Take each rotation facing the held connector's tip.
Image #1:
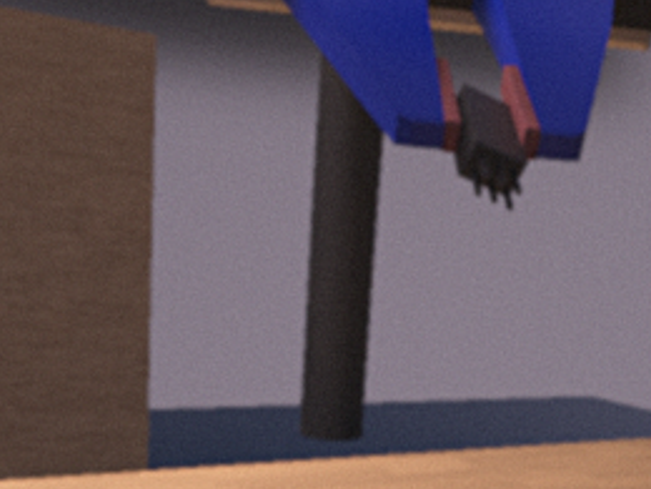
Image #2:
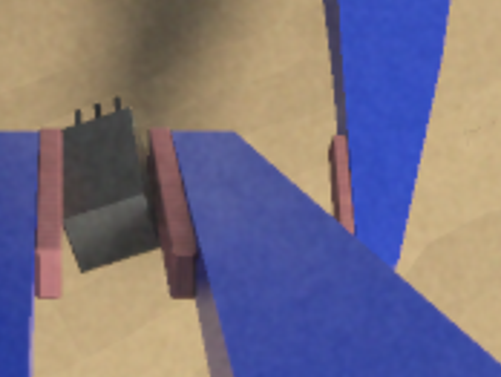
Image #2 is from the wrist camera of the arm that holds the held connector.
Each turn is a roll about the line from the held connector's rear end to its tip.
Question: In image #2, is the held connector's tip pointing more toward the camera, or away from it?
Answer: Away

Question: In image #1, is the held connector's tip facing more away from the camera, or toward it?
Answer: Toward

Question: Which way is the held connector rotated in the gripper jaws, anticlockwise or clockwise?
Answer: Clockwise
